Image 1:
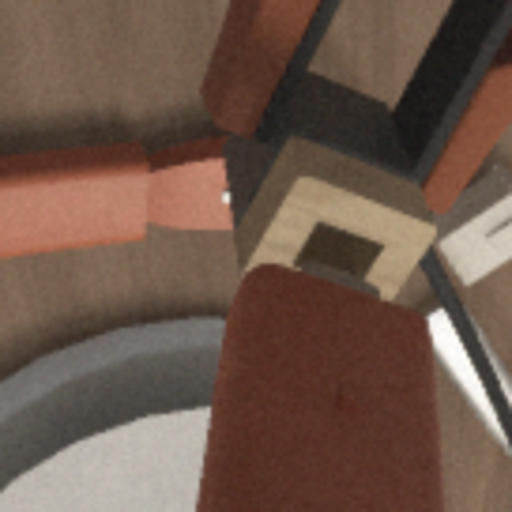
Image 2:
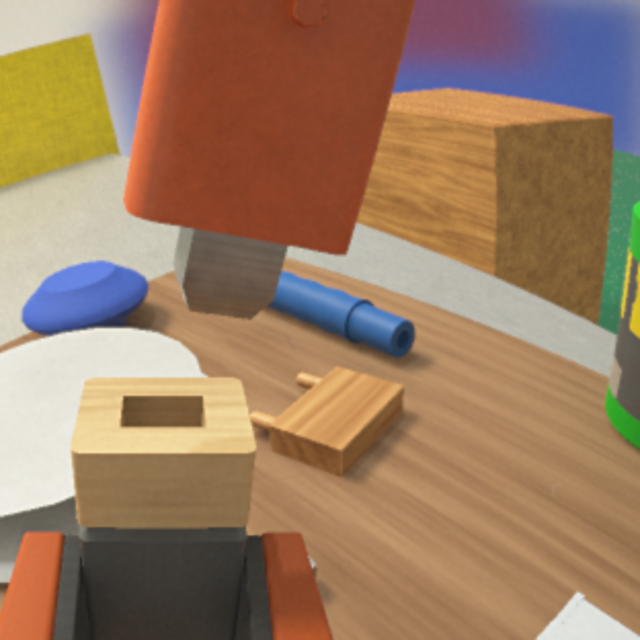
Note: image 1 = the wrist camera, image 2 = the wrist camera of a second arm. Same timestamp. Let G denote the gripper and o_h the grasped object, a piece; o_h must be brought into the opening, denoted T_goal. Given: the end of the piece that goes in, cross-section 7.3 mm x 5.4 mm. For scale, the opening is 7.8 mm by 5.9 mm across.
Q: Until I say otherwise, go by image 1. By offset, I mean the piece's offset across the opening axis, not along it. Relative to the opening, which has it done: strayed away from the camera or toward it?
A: toward
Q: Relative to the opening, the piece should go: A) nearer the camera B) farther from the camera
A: B
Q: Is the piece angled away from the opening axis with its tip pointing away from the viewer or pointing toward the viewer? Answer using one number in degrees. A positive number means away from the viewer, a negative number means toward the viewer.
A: +6
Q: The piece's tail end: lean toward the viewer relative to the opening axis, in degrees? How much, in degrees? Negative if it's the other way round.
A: +6
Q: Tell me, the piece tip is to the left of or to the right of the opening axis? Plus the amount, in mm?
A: Left, 1.4 mm
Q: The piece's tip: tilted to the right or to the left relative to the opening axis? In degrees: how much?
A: Right, 8°
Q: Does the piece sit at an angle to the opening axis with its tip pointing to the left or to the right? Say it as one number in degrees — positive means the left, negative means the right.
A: -8
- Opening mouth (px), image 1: (338, 255)
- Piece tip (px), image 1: (330, 286)
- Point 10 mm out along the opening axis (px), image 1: (353, 314)
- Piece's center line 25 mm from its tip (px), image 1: (323, 461)
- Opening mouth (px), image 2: (163, 411)
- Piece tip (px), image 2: (215, 306)
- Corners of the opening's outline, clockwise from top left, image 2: (122, 396), (203, 396), (206, 427), (119, 427)
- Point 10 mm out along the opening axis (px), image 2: (163, 310)
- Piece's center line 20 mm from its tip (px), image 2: (272, 62)
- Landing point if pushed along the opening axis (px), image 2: (210, 427)
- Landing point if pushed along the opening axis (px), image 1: (314, 219)
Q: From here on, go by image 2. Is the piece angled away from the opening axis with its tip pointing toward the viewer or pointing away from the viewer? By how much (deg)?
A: Toward, 1°
